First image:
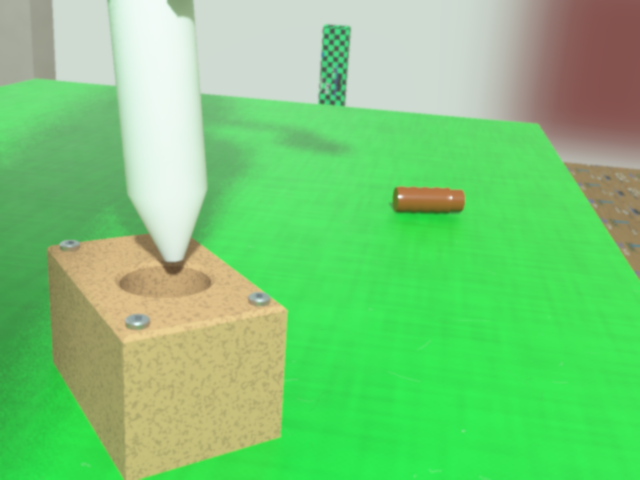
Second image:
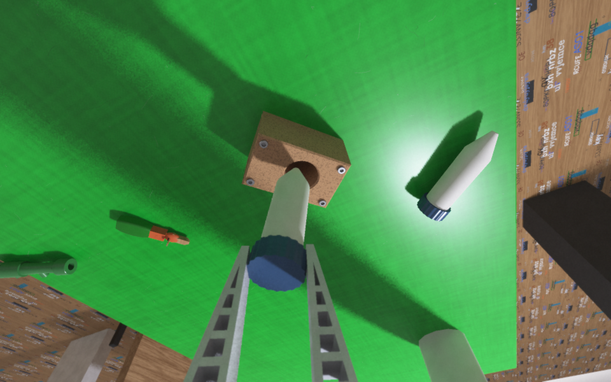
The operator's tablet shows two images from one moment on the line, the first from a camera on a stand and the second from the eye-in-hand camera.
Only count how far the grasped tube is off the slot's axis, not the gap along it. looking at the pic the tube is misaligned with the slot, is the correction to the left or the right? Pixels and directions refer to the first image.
to the left

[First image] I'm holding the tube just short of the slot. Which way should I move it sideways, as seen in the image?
Left.

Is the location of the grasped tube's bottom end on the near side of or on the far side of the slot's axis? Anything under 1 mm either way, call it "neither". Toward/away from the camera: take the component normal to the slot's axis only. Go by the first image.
Far side

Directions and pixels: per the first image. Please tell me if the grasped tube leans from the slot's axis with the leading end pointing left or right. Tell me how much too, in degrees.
5° right

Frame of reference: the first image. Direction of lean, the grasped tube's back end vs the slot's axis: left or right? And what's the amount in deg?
5° left

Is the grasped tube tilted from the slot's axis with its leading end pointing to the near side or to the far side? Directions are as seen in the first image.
Near side
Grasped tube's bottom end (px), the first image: (173, 258)
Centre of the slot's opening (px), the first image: (165, 278)
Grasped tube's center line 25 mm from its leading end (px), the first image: (166, 172)
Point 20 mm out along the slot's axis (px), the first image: (165, 209)
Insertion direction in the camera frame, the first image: [-0.06, 0.94, 0.33]
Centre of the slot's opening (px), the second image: (301, 176)
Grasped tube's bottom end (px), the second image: (296, 171)
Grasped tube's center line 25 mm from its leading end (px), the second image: (291, 192)
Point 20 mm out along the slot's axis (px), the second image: (302, 193)
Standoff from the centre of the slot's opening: 2.9 mm
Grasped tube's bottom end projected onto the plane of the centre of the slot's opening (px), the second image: (295, 168)
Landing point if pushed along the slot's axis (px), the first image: (173, 268)
